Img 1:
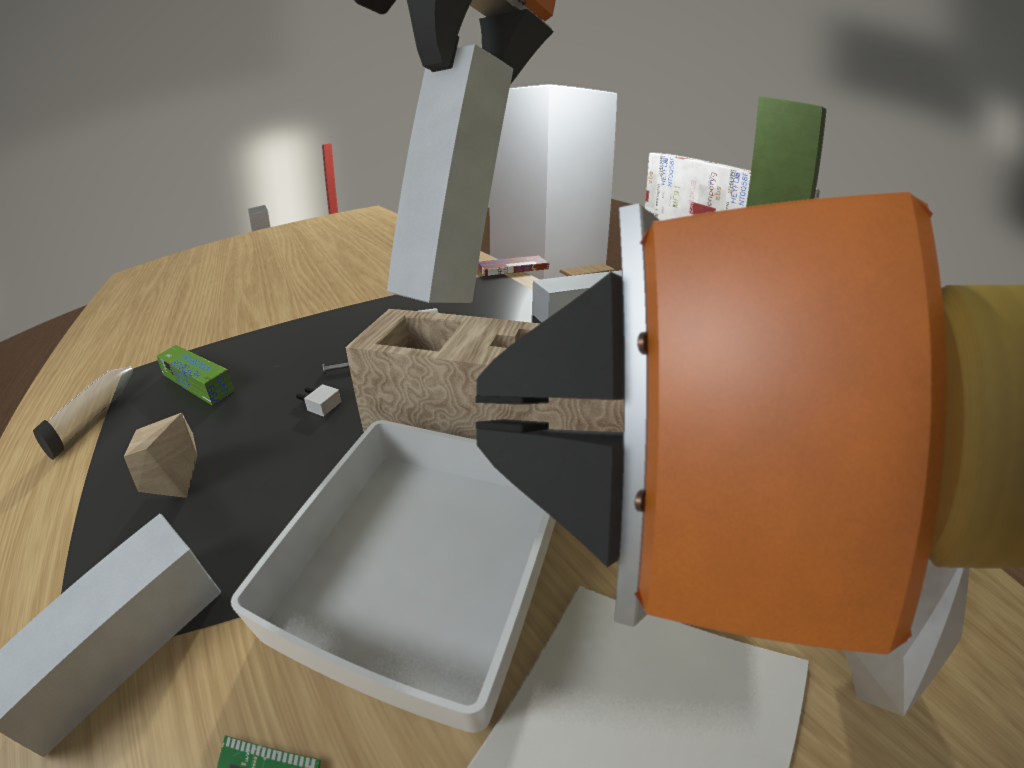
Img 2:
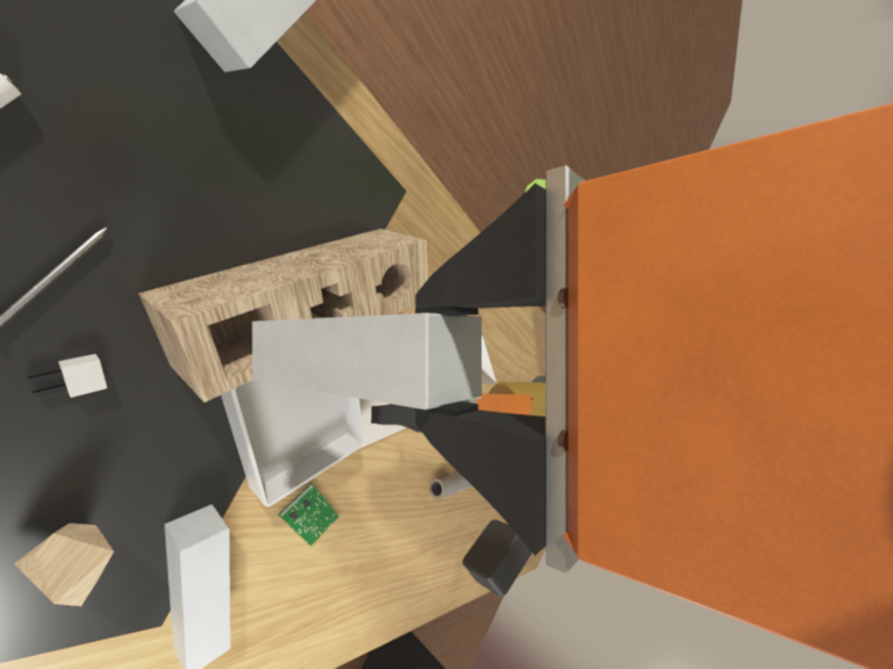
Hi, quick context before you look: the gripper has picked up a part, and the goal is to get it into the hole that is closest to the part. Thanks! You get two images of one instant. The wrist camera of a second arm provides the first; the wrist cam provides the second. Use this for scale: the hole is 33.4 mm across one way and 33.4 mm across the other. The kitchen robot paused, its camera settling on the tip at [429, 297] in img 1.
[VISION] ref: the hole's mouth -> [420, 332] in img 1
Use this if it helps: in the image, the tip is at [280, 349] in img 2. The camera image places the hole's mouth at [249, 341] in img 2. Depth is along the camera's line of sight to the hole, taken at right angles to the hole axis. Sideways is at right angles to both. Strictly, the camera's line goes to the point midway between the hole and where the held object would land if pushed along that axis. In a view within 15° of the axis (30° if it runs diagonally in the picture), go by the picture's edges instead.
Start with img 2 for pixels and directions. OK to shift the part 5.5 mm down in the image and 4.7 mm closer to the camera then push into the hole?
Not yet. Tilt the part's tail end 14.0° down in the image and 12.6° farther from the camera, pivoting on its tip. Twist it 23.2° counterclockwise, as seen from its tail end. Then make that move, and push it straight in.

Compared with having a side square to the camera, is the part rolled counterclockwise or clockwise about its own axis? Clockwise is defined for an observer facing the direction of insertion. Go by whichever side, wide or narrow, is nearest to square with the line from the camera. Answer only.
counterclockwise
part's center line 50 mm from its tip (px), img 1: [445, 195]
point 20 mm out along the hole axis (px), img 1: [417, 295]
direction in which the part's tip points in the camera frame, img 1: [-0.17, 0.95, 0.28]
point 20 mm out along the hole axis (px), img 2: [267, 353]
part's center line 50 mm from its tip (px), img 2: [334, 352]
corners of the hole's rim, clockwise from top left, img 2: [208, 325], [271, 304], [284, 354], [227, 379]
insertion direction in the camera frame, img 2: [-0.75, -0.32, 0.58]
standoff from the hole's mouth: 20.1 mm
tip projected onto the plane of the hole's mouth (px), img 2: [262, 337]
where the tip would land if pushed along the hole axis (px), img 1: [432, 334]
